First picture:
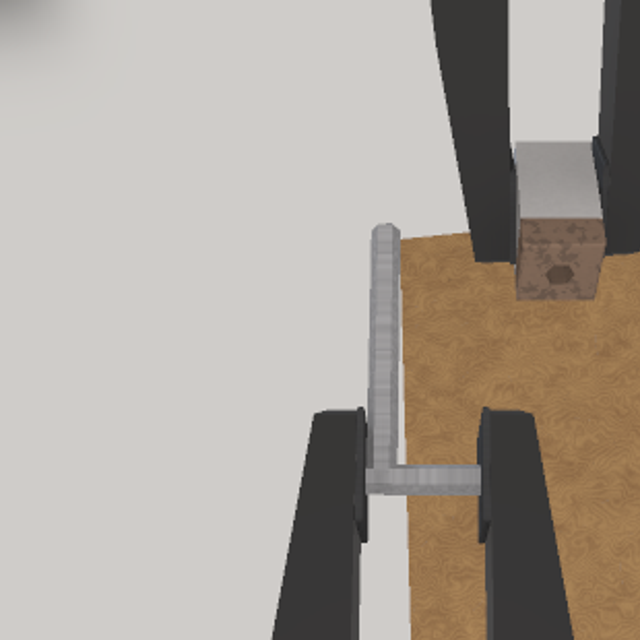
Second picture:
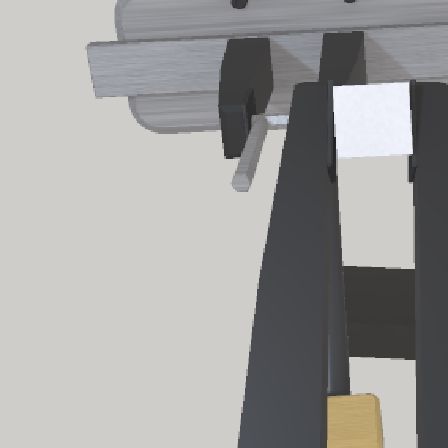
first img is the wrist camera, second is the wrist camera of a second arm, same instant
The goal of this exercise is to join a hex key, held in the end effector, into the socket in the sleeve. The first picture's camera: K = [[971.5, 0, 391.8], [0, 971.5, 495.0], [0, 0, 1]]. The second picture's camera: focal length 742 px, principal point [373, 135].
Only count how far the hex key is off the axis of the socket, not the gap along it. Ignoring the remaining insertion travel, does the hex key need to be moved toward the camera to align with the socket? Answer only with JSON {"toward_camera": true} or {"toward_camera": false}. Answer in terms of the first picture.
{"toward_camera": false}
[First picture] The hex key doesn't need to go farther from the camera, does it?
Yes, it does.
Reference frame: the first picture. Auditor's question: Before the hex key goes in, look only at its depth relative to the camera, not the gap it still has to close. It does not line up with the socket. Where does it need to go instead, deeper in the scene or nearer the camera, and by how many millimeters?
Deeper in the scene, 12.4 mm
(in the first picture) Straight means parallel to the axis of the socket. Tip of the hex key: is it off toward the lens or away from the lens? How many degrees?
Toward the lens, 19°
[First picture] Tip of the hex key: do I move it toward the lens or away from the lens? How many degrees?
Away from the lens, 19°
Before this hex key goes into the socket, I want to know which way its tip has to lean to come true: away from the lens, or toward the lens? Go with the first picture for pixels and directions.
Away from the lens
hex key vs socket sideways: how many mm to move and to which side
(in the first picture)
24.6 mm, right
